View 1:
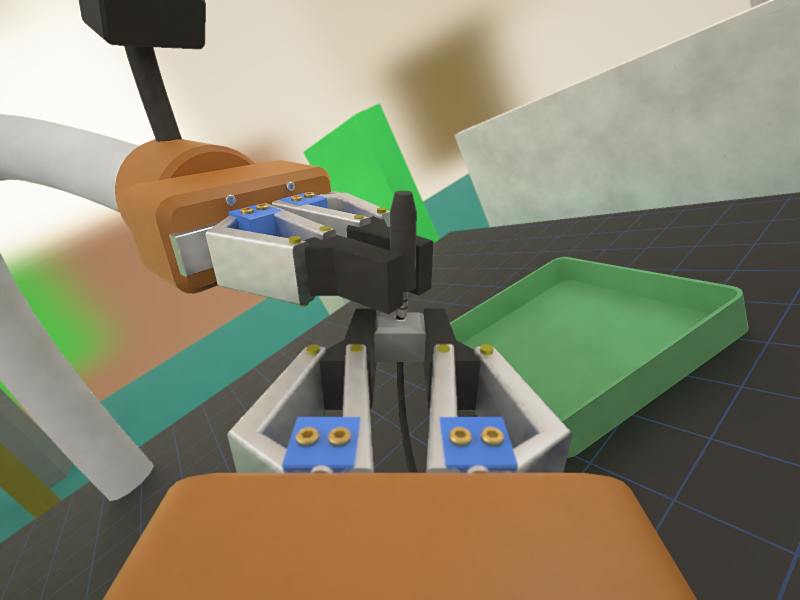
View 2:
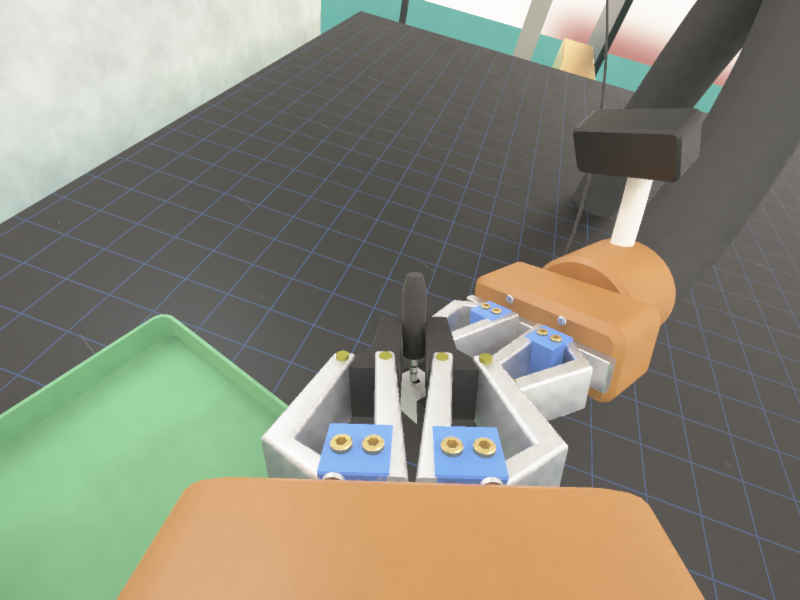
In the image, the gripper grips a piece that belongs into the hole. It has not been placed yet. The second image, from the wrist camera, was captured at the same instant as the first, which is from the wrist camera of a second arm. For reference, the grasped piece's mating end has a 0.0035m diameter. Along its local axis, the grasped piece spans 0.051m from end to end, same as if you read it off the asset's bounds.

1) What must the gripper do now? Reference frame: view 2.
Shift the piece 1 mm right. Then guide it straight in.
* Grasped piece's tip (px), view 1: (402, 316)
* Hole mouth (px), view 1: (400, 317)
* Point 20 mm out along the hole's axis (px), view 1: (400, 273)
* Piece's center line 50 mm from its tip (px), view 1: (403, 196)
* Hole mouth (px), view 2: (415, 381)
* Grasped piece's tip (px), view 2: (413, 380)
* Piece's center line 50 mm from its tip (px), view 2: (414, 277)
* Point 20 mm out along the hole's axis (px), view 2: (416, 342)
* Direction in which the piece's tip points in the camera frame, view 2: [0.00, 0.91, 0.42]
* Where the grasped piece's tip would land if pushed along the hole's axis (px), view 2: (413, 380)
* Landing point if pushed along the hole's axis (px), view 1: (402, 316)
